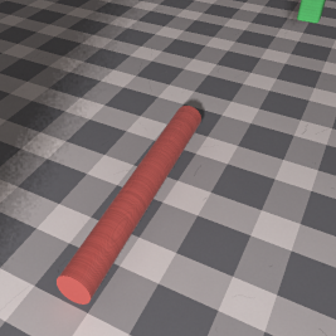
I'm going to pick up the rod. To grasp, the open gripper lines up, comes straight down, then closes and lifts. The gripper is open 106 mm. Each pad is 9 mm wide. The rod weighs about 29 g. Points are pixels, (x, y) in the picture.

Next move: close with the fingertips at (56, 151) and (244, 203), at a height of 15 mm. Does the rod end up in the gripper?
No
